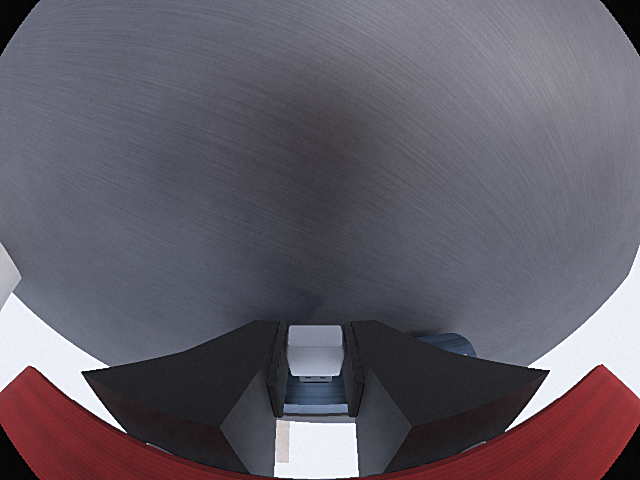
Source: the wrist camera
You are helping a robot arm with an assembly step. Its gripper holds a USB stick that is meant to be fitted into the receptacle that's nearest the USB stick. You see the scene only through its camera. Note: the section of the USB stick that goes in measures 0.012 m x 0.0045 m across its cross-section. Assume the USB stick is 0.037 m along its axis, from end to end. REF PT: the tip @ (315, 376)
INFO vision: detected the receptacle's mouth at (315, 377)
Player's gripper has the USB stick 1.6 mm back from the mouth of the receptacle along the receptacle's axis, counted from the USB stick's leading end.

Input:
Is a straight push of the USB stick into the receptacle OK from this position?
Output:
Yes. It's lined up and straight, so push it straight in.
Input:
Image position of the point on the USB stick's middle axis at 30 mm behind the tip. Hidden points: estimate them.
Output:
(315, 346)
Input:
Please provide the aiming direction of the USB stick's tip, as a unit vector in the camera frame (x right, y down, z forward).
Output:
[-0.01, 0.78, 0.63]
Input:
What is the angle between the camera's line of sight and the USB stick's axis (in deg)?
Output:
17°
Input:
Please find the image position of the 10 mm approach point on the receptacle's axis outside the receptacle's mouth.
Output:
(315, 370)
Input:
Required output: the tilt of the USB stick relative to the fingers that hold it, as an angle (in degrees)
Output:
65°
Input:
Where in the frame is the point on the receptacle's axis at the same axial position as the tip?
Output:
(315, 376)
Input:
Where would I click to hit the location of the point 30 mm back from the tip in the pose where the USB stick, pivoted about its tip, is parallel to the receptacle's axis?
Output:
(315, 346)
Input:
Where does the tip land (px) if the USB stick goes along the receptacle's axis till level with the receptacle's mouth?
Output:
(315, 377)
